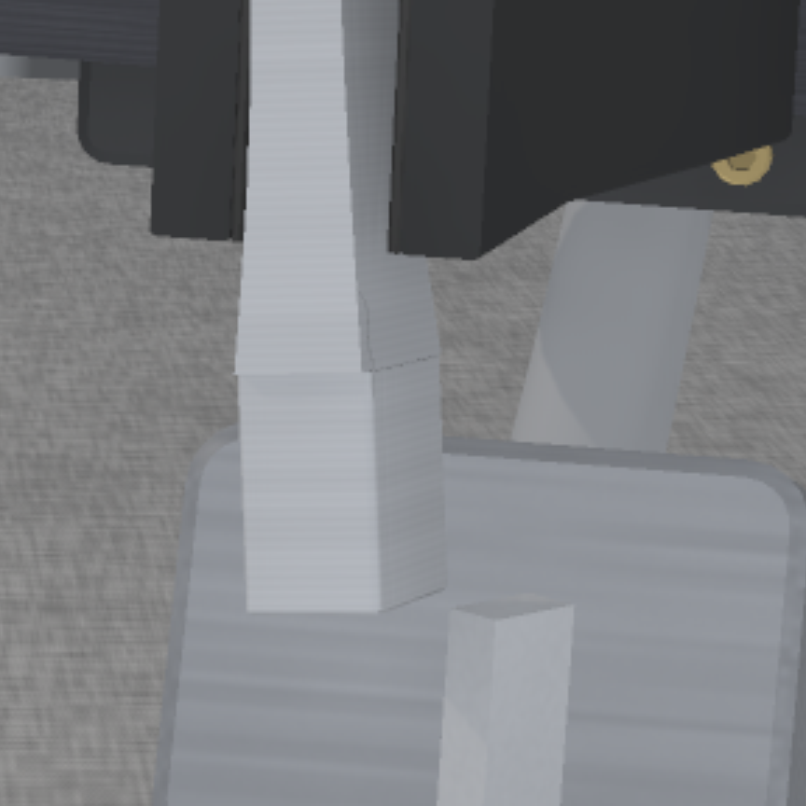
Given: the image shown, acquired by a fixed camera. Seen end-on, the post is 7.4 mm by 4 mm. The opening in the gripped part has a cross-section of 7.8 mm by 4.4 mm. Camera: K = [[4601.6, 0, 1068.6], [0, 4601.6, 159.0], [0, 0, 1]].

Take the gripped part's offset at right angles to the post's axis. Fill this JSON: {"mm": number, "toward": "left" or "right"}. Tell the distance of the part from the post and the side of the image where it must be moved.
{"mm": 10.3, "toward": "right"}

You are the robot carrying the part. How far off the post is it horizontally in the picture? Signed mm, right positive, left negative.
-10.3 mm

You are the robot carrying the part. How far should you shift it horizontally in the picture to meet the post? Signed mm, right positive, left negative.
+10.3 mm

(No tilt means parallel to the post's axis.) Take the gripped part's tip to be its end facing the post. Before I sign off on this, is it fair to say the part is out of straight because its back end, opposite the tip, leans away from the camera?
Yes

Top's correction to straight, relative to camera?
6° toward the camera.

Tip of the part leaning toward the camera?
Yes

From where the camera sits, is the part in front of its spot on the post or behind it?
in front

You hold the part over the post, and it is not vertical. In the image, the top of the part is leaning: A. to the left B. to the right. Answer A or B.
A
